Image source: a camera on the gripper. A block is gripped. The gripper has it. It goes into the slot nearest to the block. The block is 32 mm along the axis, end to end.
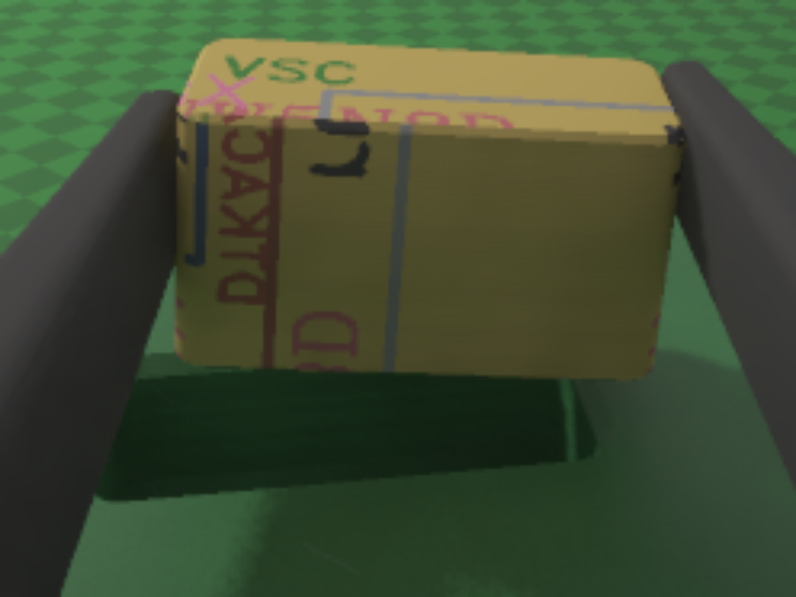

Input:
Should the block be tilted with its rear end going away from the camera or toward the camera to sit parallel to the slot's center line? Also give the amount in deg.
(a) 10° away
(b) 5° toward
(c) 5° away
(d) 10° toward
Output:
c

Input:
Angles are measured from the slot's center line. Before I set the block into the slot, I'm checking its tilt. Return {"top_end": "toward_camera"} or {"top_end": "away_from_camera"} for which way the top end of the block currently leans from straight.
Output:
{"top_end": "toward_camera"}

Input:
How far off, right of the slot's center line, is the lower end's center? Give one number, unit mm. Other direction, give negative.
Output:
8

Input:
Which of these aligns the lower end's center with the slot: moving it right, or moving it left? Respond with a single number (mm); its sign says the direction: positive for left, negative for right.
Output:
8

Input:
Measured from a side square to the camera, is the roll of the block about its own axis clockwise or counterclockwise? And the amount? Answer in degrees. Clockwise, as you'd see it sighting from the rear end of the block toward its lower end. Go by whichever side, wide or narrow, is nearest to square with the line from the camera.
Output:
counterclockwise, 3°

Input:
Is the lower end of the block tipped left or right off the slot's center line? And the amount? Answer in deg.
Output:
left, 3°

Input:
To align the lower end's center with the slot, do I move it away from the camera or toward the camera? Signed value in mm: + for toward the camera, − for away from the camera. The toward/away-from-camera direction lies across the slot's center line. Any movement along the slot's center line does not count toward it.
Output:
5

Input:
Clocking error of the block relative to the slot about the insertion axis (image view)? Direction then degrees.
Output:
CW 6 deg

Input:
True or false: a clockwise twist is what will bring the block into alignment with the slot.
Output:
False
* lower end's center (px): (416, 319)
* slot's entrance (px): (349, 404)
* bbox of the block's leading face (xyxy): [176, 262, 651, 381]
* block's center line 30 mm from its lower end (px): (434, 97)
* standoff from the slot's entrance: 8 mm
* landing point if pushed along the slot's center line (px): (415, 378)
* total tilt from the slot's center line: 5°
